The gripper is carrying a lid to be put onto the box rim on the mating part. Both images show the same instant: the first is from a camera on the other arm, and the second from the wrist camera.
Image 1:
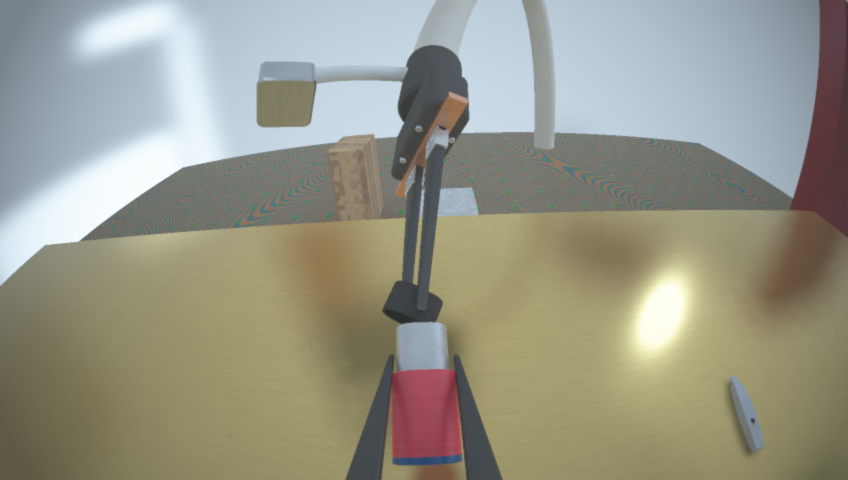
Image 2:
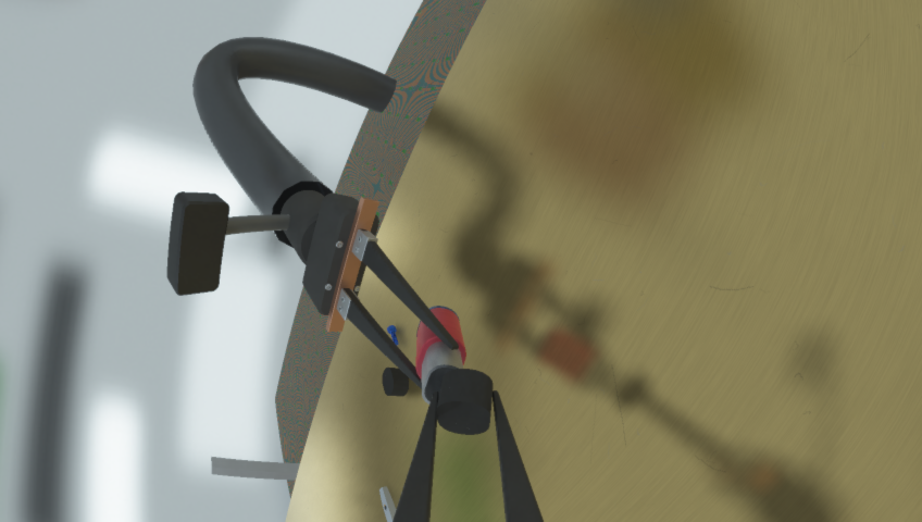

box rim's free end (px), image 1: [421, 328]
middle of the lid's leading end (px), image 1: [406, 321]
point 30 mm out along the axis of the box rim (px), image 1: [419, 275]
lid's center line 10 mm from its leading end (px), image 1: [413, 304]
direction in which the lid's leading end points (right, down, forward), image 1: [-0.37, 0.80, -0.47]
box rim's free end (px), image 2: [443, 386]
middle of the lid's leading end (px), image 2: [467, 387]
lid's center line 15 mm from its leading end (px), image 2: [463, 416]
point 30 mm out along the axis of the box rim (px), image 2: [447, 428]
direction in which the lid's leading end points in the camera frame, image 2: [0.12, -0.58, 0.81]
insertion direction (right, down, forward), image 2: [-0.10, -0.25, 0.96]
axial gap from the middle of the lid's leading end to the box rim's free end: 7.4 mm
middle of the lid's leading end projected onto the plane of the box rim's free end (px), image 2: [466, 378]
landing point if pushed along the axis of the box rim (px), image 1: [407, 334]
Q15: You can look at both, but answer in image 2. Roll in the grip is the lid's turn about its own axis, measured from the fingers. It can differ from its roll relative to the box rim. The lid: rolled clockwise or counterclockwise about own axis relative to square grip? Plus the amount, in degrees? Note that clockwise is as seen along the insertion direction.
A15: counterclockwise, 0.5 deg
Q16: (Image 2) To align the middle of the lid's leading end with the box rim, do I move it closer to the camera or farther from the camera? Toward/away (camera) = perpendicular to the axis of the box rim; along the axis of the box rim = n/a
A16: farther
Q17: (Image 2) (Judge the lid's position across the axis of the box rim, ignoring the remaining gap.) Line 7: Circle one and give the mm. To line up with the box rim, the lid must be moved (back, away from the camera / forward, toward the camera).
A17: Back, away from the camera, 2.9 mm
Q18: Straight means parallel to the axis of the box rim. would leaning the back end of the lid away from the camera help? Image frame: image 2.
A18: no
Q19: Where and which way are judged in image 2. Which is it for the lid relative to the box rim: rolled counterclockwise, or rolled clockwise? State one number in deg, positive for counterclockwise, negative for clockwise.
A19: 19.6
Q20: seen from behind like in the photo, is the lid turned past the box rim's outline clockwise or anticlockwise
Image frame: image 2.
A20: anticlockwise
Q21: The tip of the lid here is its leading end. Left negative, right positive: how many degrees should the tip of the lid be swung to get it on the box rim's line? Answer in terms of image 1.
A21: 24.1°
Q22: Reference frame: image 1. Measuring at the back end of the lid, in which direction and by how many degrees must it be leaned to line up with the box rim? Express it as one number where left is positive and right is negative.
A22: +24.1°
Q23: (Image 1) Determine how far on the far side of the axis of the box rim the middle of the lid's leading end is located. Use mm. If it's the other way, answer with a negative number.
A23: 8.5
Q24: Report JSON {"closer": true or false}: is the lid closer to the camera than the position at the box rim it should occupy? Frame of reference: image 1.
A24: {"closer": false}
